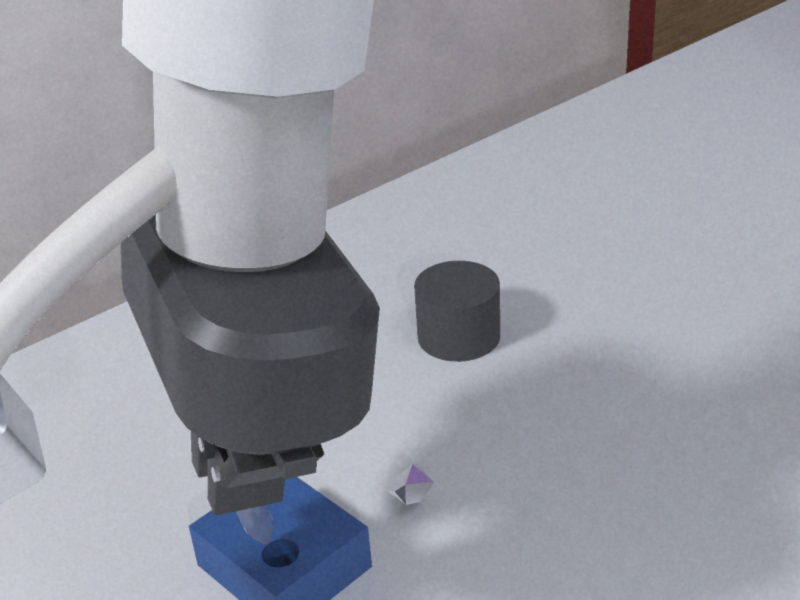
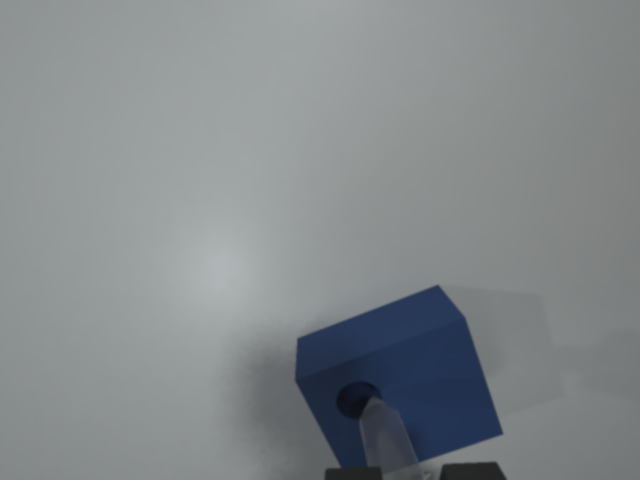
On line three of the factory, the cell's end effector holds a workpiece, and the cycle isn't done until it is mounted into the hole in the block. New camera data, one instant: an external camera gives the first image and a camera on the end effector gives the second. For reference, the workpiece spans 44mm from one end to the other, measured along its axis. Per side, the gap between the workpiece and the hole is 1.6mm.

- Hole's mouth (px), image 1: [280, 553]
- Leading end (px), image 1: [267, 541]
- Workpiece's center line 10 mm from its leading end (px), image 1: [258, 523]
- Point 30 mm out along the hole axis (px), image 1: [269, 491]
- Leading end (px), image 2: [373, 401]
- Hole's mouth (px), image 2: [359, 401]
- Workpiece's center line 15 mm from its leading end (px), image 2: [385, 438]
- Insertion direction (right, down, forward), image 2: [-0.03, -0.30, 0.95]
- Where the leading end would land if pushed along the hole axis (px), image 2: [371, 391]
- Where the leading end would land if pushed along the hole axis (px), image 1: [268, 549]
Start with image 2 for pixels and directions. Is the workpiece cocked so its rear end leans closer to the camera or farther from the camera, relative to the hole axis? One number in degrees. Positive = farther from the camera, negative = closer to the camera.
-10
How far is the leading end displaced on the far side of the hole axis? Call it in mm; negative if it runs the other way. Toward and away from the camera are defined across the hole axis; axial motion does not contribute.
-2.5
